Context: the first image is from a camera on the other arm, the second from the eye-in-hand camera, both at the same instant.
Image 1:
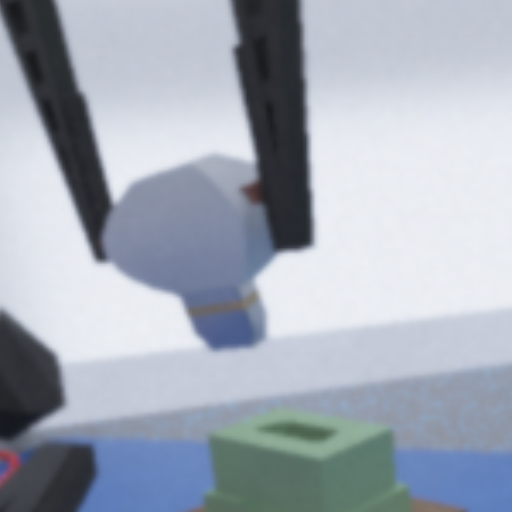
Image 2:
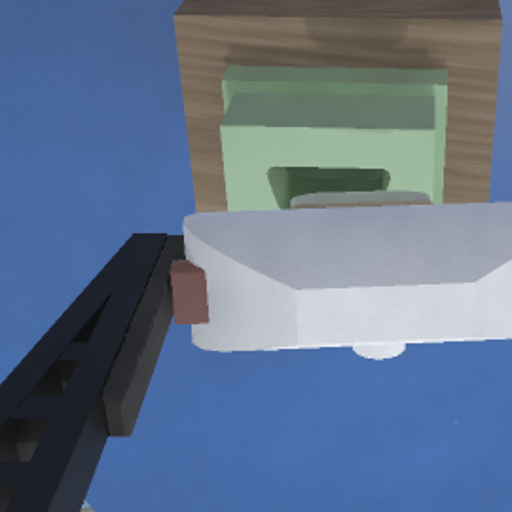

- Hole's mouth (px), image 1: x=298, y=430
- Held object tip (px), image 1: x=241, y=344
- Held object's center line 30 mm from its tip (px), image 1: x=183, y=196
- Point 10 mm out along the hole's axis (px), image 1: x=293, y=384
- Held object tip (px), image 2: x=357, y=210
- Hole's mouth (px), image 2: x=328, y=191
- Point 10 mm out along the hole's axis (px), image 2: x=322, y=222
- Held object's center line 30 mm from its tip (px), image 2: x=380, y=293
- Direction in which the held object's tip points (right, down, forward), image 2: [-0.09, -0.37, 0.92]
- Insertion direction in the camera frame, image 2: [0.06, -0.55, 0.83]
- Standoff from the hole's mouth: 19.6 mm
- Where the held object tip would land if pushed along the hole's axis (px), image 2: x=366, y=148
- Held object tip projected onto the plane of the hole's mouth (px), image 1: x=252, y=436
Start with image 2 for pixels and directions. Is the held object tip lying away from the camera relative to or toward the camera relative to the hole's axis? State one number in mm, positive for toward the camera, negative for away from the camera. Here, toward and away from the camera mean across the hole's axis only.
8.6
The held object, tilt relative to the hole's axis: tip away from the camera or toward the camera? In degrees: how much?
Away, 13°
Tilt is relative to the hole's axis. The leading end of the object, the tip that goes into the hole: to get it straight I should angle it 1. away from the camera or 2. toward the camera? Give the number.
2
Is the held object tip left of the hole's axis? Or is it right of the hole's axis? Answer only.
Right
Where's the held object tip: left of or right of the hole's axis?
Right
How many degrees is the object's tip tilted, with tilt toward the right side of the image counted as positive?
-7°
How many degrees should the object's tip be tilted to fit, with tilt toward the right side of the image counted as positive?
7°
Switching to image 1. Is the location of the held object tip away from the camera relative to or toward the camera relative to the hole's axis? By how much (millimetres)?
Toward, 0.9 mm
